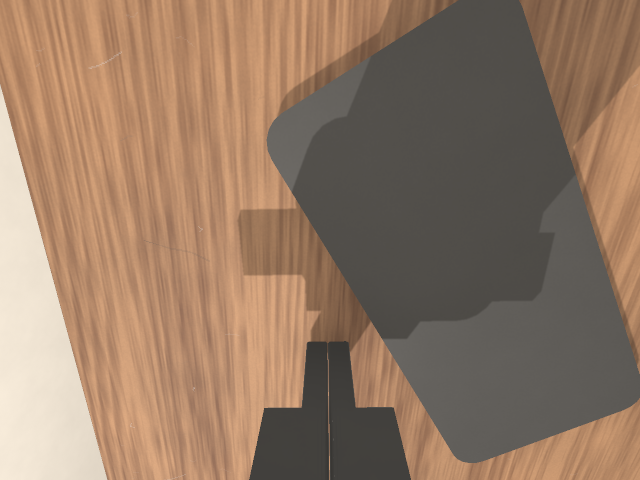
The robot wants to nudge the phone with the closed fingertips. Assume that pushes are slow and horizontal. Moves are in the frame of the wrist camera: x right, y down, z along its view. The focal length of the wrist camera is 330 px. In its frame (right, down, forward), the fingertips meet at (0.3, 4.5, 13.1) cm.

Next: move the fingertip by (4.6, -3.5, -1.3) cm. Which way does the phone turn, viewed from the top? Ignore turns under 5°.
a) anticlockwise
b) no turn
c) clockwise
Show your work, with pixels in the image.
The push goes from (327, 353) to (456, 267).
In the image, it goes mostly right.
The center of mass is at (473, 279).
The push's line passes above the center of mass.
Pushing right, above the center of mass, turns it clockwise.
Answer: c

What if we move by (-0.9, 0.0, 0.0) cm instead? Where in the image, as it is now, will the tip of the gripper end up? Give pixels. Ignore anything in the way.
(304, 353)

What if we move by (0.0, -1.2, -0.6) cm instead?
(328, 325)
